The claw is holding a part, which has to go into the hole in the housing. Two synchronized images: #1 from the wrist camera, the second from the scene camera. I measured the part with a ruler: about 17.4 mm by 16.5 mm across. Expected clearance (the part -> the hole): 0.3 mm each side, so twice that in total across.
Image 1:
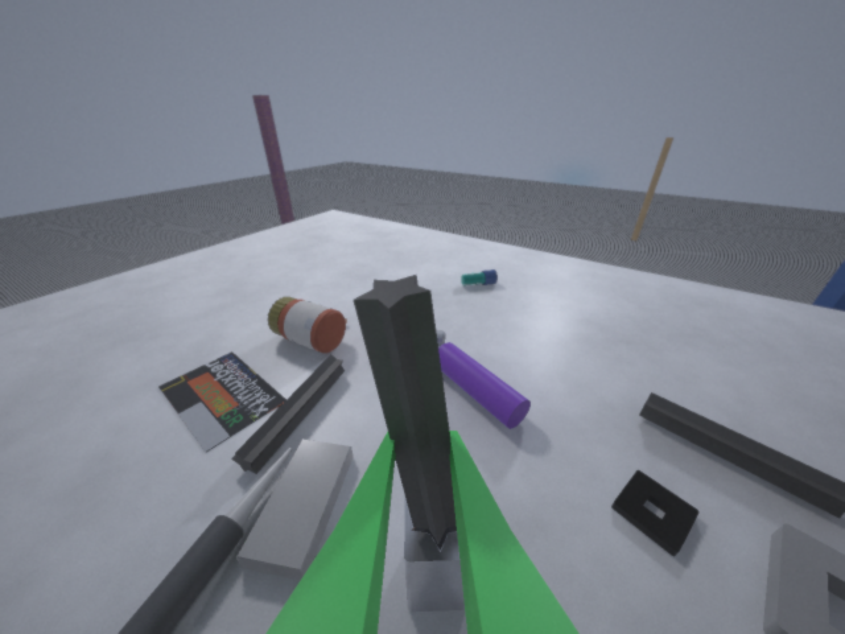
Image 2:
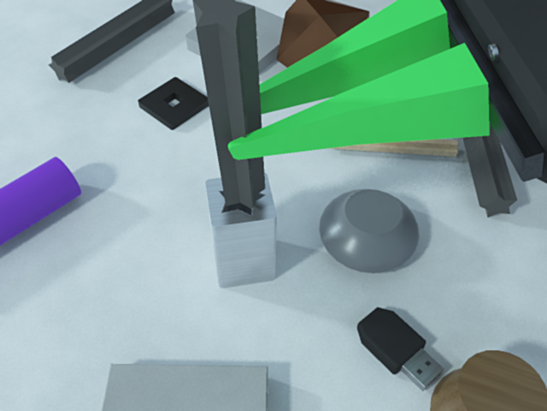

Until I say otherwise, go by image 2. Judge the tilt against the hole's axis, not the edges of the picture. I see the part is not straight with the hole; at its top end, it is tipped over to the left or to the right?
It is tipped to the left.
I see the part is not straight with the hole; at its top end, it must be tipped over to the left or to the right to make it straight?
It must be tipped to the right.
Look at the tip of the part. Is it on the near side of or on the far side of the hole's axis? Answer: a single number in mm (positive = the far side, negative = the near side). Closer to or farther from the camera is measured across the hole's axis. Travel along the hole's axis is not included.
-0.4
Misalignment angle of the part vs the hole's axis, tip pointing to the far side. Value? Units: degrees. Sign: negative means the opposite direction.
8
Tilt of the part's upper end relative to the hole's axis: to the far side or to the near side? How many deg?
8° to the near side
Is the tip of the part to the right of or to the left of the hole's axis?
right
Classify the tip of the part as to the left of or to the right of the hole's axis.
right
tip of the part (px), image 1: (437, 517)
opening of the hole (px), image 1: (438, 520)
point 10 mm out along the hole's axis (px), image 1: (439, 505)
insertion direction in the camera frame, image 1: [0.00, 0.84, 0.53]
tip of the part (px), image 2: (242, 191)
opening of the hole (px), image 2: (240, 198)
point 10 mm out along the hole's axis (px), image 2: (239, 181)
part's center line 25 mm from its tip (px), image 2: (238, 155)
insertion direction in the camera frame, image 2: [-0.01, 0.63, 0.78]
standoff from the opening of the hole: 4.3 mm
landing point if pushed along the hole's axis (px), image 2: (243, 198)
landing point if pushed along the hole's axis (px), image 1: (437, 523)
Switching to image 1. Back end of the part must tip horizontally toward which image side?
Right
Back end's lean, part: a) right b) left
b
